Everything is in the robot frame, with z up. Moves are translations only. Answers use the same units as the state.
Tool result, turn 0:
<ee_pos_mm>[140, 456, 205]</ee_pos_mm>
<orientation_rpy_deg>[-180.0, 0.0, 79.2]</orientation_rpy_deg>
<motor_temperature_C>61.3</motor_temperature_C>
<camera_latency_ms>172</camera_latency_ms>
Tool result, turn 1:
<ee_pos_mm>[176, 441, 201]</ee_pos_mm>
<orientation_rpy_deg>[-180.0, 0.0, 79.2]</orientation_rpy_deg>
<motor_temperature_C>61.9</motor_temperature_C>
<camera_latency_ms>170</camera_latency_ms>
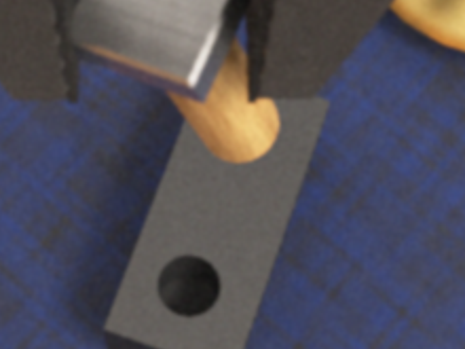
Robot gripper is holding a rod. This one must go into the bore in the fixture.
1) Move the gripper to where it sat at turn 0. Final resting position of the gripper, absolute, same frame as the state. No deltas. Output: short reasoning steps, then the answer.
Now at [176, 441, 201]
Move by [-36, 15, 4]
x: 176 - 36 = 140
y: 441 + 15 = 456
z: 201 + 4 = 205
Final answer: [140, 456, 205]

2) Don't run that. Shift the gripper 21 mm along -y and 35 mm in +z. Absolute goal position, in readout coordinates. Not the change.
[176, 420, 236]
